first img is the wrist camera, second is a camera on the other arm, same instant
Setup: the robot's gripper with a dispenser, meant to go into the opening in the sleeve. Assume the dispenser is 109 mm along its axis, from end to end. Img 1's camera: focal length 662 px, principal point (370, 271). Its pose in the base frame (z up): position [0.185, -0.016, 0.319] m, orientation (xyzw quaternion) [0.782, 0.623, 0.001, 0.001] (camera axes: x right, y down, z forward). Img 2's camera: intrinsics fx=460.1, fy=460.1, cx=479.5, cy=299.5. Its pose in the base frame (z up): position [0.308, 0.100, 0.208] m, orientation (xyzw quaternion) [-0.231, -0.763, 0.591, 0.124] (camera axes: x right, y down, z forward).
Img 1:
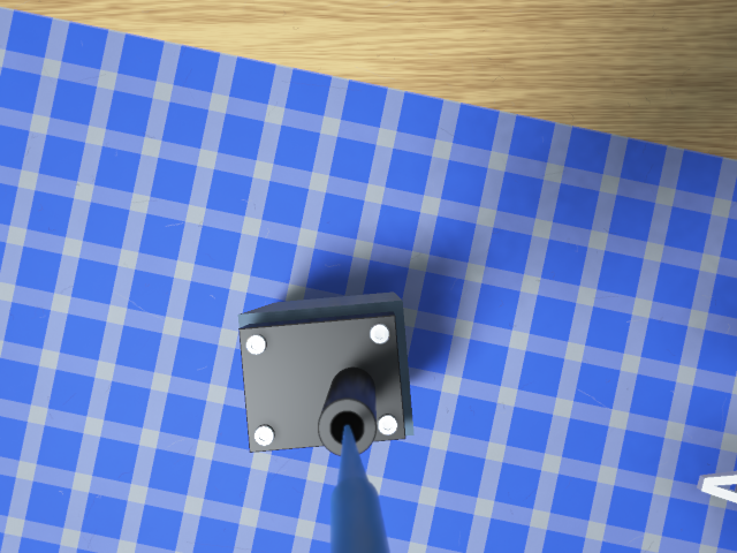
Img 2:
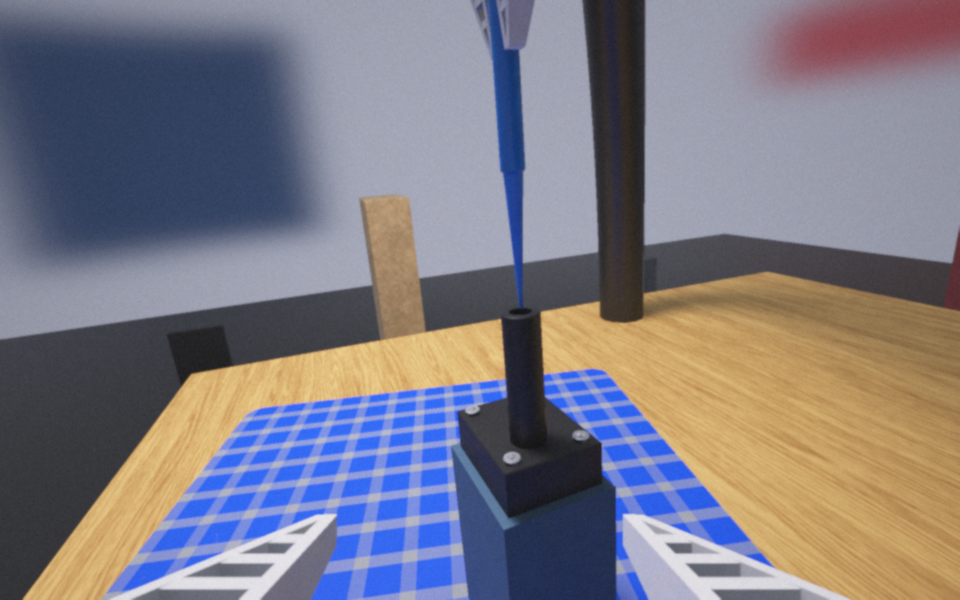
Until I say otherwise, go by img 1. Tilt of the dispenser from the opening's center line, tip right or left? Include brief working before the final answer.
Tip at (347, 427)
50 mm back along its center line: (355, 506)
If it were straight, that would be at (336, 499)
The difference has a component of 18.7 px right
At about 6.07 px/mm, that's 18.7 / 6.07 = 3.1 mm
Its rear end leans asin(3.1 / 50) = 4° that way, so its tip points left
Answer: left
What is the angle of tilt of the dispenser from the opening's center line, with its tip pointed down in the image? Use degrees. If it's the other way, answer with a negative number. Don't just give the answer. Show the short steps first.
Tip at (347, 427)
50 mm back along its center line: (355, 506)
If it were straight, that would be at (336, 499)
The difference has a component of 6.9 px down in the image
At about 6.07 px/mm, that's 6.9 / 6.07 = 1.1 mm
Its rear end leans asin(1.1 / 50) = 1° that way, so its tip points up in the image
Answer: -1
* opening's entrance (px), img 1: (347, 428)
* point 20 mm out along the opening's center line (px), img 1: (343, 450)
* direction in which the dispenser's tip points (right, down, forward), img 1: [-0.06, -0.02, 1.00]
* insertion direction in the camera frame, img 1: [0.00, 0.00, 1.00]
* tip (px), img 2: (521, 308)
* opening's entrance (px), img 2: (520, 311)
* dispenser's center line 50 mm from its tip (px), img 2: (512, 162)
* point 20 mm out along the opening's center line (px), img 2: (517, 256)
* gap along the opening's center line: 1.2 mm
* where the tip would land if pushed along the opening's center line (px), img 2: (521, 311)
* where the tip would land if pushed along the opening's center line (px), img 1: (347, 426)
